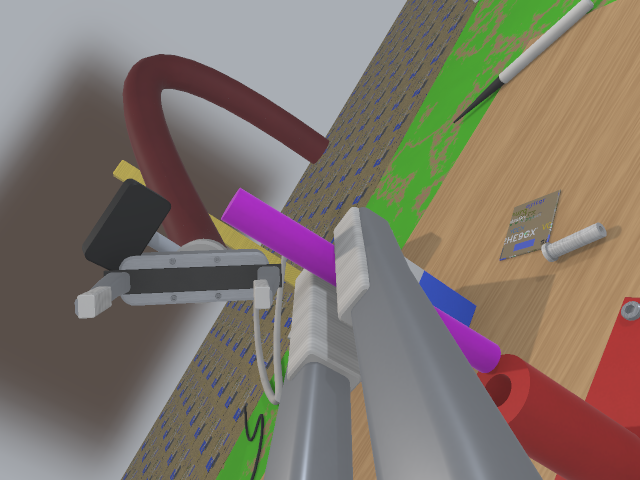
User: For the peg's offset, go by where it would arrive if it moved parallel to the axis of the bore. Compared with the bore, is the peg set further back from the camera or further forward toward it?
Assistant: Further back
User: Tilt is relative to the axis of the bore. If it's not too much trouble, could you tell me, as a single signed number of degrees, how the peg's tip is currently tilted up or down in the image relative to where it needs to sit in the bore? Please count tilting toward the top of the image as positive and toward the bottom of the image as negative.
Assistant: +2°
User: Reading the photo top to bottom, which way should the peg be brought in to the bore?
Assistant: Toward the bottom
